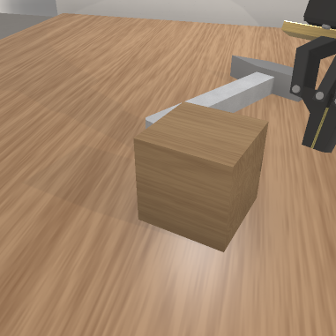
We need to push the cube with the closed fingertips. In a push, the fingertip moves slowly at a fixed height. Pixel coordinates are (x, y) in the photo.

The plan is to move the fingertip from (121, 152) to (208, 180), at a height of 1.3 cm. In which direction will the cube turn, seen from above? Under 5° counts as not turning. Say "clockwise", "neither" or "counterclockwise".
clockwise
